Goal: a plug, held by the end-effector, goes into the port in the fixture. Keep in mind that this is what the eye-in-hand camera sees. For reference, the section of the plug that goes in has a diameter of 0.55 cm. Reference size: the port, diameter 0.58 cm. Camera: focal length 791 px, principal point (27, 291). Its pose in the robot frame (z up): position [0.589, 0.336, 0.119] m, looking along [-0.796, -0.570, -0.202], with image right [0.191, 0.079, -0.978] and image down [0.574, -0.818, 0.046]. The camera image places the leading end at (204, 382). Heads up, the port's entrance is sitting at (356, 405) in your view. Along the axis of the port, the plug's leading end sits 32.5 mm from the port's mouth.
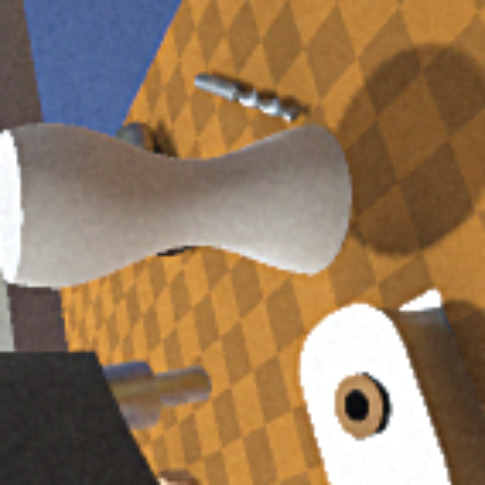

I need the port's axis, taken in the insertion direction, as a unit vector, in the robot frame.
[-0.10, -0.18, -0.98]

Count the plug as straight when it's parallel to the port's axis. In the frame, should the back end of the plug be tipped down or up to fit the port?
up

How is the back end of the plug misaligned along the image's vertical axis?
Tilted down

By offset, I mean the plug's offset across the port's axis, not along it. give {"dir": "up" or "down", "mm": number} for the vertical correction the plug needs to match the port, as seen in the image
{"dir": "down", "mm": 4.0}

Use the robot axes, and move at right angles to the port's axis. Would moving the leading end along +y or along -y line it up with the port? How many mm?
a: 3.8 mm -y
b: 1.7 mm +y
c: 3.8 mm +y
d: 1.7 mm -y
a

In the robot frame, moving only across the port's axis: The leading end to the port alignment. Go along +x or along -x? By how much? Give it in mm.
1.8 mm +x

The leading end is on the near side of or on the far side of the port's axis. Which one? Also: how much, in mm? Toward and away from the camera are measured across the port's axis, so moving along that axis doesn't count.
1.2 mm to the near side

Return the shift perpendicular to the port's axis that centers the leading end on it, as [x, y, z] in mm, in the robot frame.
[1.8, -3.8, 0.5]

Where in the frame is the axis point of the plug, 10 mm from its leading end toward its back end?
(149, 392)

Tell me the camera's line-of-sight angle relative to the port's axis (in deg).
45

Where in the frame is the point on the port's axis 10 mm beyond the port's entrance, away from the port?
(311, 406)

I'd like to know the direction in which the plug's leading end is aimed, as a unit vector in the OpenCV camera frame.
[0.93, -0.12, 0.34]

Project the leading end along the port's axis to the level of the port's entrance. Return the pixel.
(360, 382)
